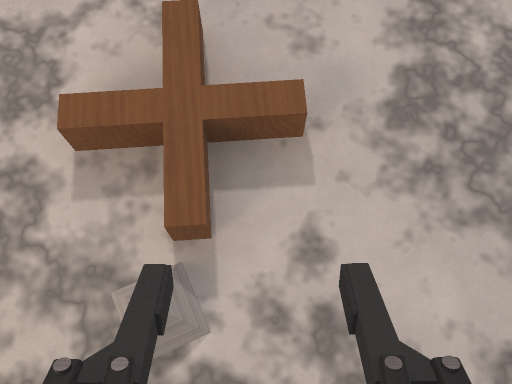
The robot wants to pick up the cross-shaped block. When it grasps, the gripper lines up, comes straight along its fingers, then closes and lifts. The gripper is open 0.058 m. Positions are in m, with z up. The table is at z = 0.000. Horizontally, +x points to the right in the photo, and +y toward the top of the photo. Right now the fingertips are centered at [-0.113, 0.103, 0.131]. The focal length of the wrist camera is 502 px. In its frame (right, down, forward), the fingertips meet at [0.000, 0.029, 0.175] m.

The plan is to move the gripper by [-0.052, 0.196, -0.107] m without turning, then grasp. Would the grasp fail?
No.

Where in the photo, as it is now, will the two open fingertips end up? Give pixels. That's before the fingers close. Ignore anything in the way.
[137, 13] and [222, 13]

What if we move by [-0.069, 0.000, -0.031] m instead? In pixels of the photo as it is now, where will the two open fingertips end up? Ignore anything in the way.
[15, 288] and [158, 287]

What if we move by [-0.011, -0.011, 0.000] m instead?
[137, 306] and [307, 305]
